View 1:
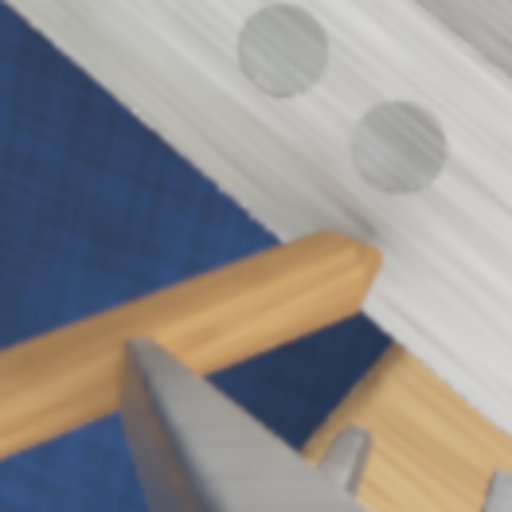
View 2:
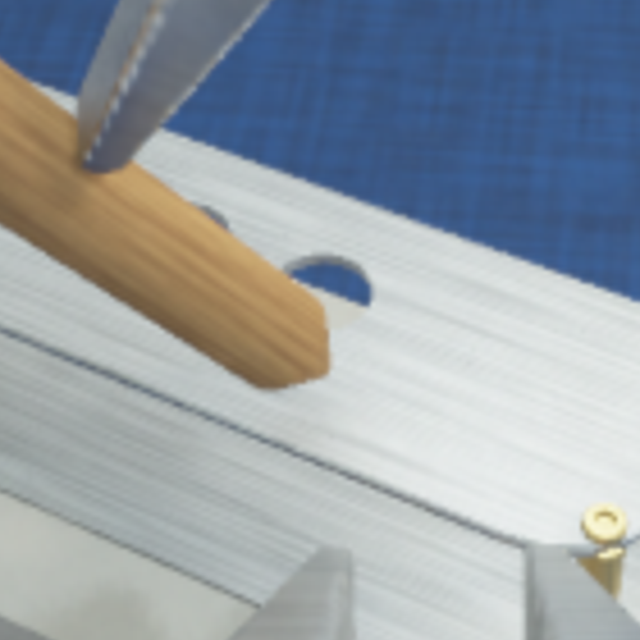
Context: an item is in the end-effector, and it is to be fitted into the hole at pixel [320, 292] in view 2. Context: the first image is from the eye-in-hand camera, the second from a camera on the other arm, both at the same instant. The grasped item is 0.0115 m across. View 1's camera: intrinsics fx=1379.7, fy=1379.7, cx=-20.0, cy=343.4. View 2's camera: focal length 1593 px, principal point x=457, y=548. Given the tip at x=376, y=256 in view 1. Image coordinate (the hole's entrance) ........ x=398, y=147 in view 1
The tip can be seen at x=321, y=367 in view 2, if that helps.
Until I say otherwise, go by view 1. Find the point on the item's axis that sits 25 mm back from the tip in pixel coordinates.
x=219, y=318

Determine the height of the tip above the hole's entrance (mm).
2.9

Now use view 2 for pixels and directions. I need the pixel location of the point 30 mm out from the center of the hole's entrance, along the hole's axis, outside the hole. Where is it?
x=294, y=80

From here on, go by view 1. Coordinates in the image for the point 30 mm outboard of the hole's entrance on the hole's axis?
x=324, y=222

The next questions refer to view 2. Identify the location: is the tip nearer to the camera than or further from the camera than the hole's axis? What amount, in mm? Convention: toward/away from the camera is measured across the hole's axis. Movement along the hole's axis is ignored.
13.7 mm nearer

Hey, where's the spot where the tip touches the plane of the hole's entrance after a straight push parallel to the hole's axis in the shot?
x=323, y=385

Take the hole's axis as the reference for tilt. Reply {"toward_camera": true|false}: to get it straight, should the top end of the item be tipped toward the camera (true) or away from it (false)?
{"toward_camera": false}

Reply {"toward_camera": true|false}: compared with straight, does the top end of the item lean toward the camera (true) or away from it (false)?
{"toward_camera": true}

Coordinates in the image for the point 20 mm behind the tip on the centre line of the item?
x=200, y=284

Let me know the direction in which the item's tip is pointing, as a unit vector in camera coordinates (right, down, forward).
[0.52, 0.32, 0.79]

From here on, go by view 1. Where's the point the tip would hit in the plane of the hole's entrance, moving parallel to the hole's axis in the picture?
x=382, y=248
